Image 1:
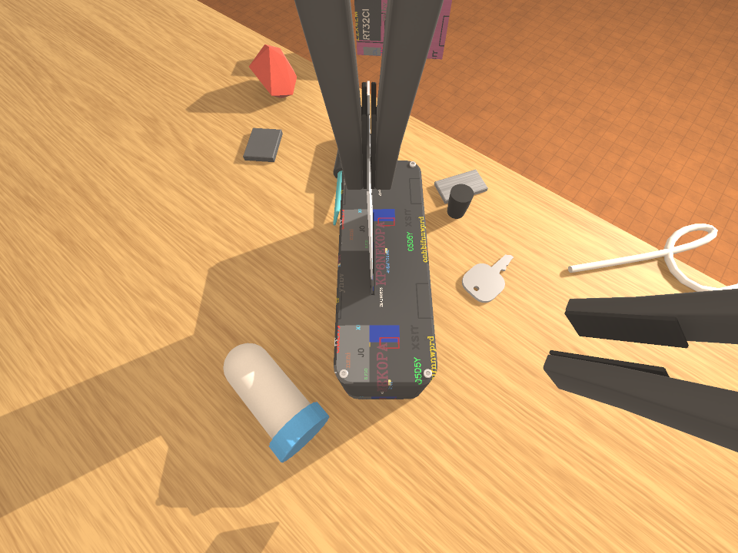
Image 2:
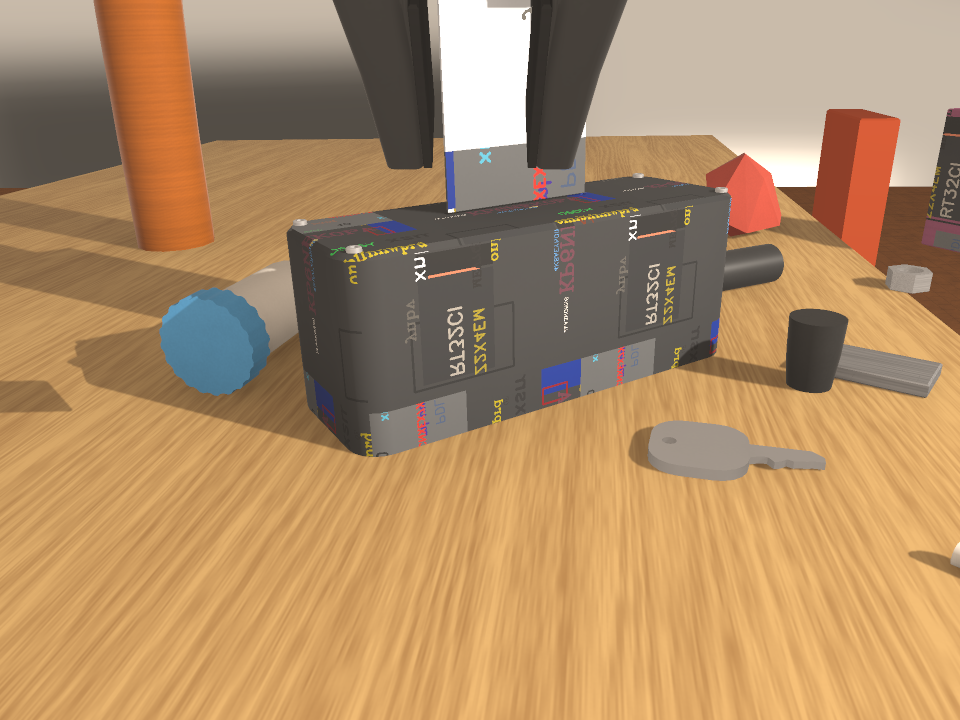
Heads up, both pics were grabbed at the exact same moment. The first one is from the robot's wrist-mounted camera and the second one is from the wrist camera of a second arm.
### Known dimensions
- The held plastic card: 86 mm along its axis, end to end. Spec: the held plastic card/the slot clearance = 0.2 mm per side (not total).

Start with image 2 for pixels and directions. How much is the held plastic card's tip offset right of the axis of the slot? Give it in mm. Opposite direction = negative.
0.1
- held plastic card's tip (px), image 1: (372, 250)
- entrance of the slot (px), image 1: (372, 251)
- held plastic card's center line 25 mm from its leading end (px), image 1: (371, 226)
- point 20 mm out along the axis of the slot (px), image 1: (371, 232)
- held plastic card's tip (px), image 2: (519, 202)
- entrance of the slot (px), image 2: (518, 203)
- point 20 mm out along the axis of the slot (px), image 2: (518, 140)
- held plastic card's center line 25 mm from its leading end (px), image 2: (518, 123)
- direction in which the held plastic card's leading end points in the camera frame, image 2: [0.03, 0.92, 0.38]
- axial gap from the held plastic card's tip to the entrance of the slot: 0.2 mm
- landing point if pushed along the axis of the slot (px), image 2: (519, 203)
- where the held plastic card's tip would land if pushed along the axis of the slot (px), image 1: (372, 250)
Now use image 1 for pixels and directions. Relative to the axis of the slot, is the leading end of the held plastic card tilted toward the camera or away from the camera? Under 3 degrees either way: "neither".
neither
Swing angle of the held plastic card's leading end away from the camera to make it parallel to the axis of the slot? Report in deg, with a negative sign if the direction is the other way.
0
